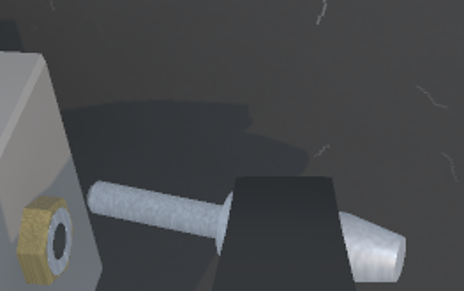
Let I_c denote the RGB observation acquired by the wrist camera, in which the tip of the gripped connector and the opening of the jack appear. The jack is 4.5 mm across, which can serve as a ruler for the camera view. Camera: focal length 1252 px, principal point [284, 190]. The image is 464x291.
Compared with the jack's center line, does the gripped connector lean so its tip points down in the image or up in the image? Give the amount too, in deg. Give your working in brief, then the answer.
Tip at [92, 195]
30 mm back along its center line: [325, 244]
If it were straight, that would be at [333, 213]
The difference has a component of 31.4 px down in the image
At about 8.52 px/mm, that's 31.4 / 8.52 = 3.7 mm
Its back end leans asin(3.7 / 30) = 7° that way, so its tip points up in the image
Final answer: 7° up
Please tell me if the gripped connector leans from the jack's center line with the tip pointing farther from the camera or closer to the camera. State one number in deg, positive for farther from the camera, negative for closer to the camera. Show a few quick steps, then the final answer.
If it were straight, the gripped connector would be seen about 71° from end-on
It's seen about 66° from end-on
Its back end leans 71 - 66 = 5° closer to the camera, so its tip points farther from the camera
Final answer: 5
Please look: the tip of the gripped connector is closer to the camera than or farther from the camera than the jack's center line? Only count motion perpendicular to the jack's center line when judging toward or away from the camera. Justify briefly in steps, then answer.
Tip at [92, 195], jack at [59, 241]
Gap along the axis ≈ 1.8 mm
Pushed straight in, it lands at [78, 194]
Its miss has a component of 14.9 px farther from the camera
Scale that way ≈ 2.84 px/mm
Offset = 14.9 / 2.84 = 5.2 mm
Final answer: Farther
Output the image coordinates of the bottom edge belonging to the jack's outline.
[57, 260]
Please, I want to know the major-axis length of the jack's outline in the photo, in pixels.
38
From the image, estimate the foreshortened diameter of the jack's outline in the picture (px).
13
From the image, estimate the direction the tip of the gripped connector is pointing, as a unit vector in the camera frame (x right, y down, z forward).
[-0.94, -0.19, 0.27]
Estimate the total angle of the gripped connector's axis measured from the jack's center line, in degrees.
9
